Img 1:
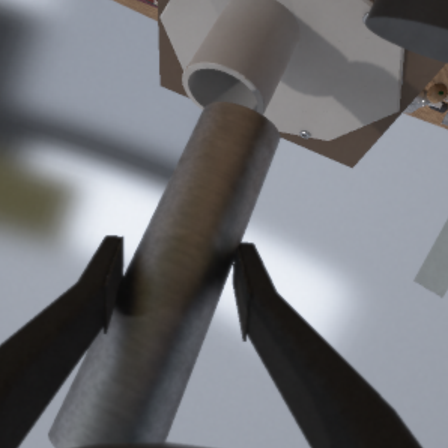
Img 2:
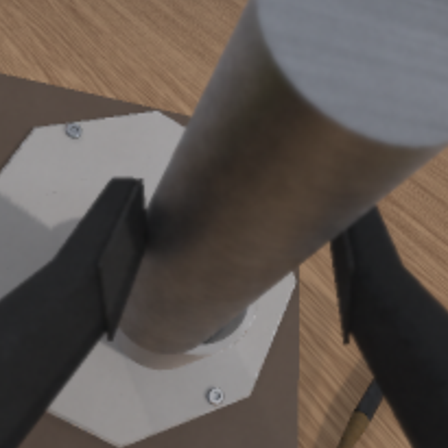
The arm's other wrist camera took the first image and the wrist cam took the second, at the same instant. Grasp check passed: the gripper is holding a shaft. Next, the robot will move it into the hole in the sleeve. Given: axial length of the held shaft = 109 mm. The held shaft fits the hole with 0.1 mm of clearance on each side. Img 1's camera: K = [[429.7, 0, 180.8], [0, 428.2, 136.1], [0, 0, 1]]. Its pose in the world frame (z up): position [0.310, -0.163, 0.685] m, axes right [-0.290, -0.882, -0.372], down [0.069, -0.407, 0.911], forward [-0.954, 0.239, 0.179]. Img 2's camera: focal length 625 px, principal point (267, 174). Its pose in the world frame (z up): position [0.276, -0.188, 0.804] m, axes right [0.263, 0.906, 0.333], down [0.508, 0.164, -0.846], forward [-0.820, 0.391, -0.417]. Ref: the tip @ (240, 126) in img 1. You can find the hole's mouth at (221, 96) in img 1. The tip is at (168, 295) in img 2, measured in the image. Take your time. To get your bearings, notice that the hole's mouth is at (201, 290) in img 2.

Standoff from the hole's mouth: 13.0 mm
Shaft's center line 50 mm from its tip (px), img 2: (226, 223)
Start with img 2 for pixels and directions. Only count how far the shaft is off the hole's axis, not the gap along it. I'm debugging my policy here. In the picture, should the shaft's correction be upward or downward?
Upward
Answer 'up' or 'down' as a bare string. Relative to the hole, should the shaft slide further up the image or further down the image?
up
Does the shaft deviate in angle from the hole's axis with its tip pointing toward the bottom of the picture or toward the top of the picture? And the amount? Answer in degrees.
Down, 4°
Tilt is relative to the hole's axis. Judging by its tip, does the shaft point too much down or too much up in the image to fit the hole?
down
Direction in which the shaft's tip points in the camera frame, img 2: [-0.35, 0.44, 0.82]
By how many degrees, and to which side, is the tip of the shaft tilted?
3° to the right
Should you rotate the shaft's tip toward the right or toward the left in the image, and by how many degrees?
Toward the left, 3°
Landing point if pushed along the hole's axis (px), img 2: (156, 305)
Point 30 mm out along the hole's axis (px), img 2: (238, 265)
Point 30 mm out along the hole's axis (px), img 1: (188, 156)
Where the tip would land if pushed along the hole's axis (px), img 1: (253, 100)
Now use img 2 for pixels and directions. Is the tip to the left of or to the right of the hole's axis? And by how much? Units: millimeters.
Left, 12.7 mm
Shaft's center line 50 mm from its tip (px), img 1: (185, 253)
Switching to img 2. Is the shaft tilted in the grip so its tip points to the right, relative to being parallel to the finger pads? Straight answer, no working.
No
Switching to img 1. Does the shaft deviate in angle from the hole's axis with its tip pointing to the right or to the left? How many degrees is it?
Left, 3°
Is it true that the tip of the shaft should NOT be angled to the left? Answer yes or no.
yes
